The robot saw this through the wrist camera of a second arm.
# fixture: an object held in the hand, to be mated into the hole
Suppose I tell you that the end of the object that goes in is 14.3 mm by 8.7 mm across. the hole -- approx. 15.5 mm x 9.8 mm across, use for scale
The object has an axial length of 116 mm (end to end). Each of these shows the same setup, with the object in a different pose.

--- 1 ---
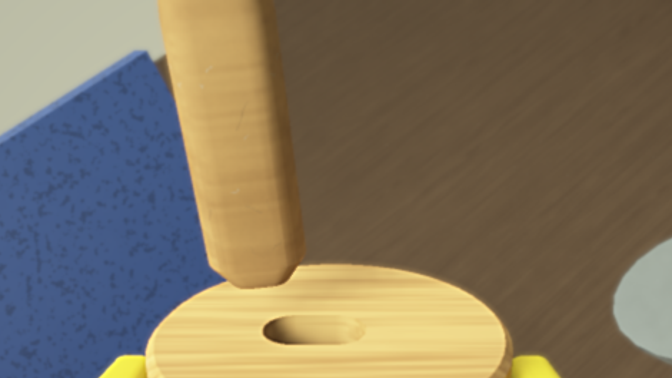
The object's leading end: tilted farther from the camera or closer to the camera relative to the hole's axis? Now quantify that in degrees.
7.8 degrees farther
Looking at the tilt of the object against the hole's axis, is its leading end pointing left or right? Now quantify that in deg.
4.7 degrees right
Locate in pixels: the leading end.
(261, 278)
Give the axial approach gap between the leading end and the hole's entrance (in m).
0.0063

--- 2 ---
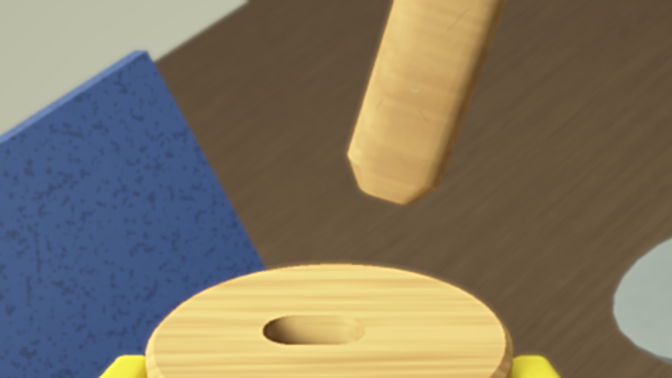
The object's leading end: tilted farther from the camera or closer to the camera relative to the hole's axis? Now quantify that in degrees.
1.5 degrees farther
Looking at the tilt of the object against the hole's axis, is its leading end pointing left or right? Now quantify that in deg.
17.3 degrees left
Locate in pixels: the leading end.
(386, 193)
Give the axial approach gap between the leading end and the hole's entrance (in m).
0.0172

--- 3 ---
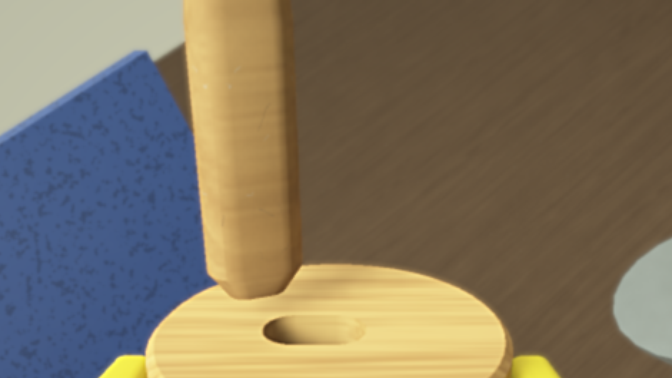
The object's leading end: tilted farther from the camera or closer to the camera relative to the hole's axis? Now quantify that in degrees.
0.0 degrees
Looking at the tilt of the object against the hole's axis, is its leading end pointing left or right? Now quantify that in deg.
0.0 degrees
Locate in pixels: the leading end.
(257, 290)
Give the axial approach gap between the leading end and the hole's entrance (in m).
0.0041

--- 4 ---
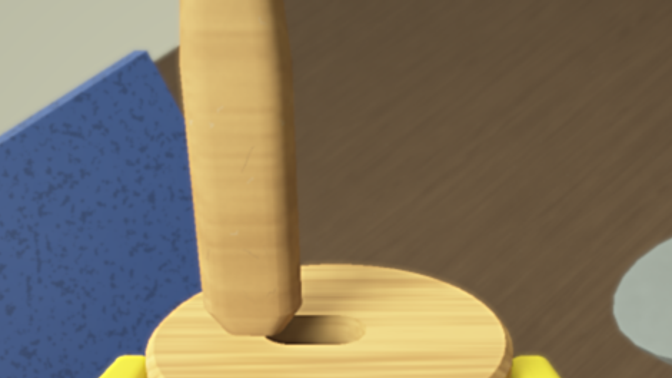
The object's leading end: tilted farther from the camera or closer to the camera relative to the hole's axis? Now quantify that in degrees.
0.3 degrees farther
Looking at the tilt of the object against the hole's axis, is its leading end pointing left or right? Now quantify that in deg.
0.0 degrees
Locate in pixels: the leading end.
(254, 327)
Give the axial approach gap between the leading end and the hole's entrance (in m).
0.0002

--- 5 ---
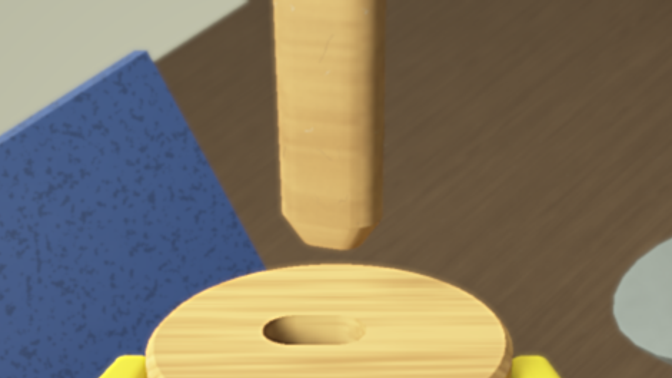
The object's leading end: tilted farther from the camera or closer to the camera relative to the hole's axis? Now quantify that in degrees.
0.3 degrees farther
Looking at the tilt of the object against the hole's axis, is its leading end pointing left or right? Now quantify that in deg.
0.5 degrees left
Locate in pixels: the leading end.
(332, 241)
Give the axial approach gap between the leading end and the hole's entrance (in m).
0.0139

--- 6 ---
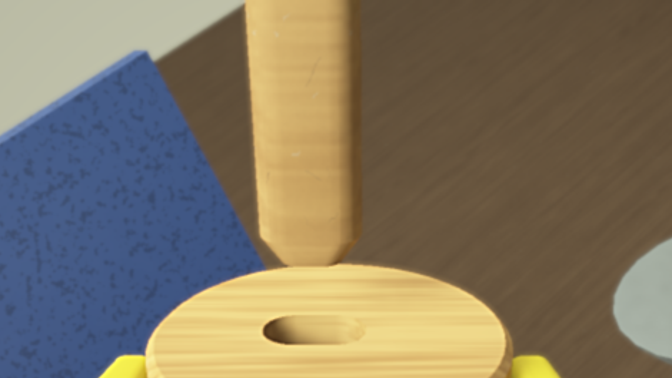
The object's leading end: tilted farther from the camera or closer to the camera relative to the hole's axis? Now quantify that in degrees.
0.0 degrees
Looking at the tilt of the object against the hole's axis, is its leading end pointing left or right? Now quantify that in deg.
0.0 degrees
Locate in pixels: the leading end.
(312, 259)
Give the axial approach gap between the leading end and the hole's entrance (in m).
0.0111

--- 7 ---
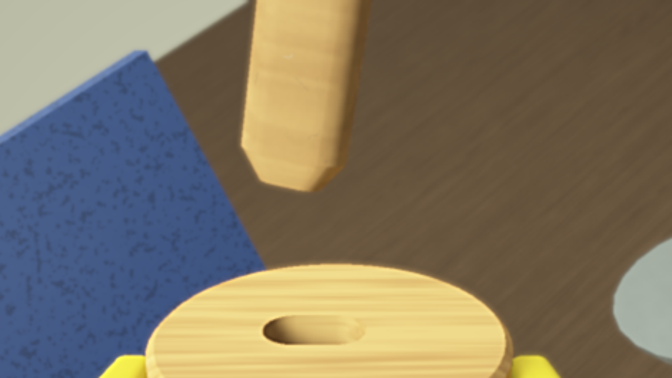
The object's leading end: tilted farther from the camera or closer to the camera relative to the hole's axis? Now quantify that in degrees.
5.0 degrees closer
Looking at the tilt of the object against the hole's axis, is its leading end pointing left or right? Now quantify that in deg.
10.0 degrees left
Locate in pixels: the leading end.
(290, 183)
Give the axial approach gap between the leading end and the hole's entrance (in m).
0.0225

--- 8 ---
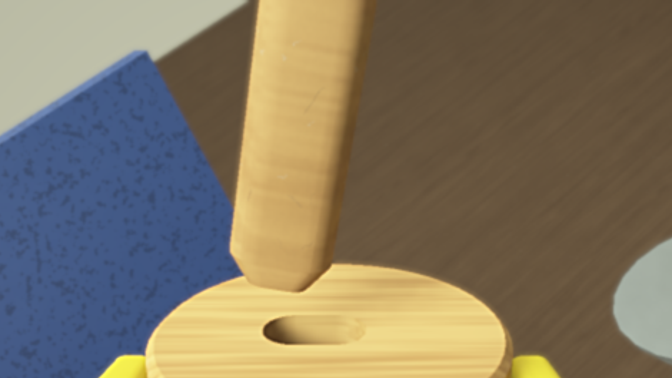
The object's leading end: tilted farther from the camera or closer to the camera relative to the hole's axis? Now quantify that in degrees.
1.7 degrees closer
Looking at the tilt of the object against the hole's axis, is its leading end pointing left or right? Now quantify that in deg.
10.6 degrees left
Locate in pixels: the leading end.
(277, 283)
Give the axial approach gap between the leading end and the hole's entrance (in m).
0.0083
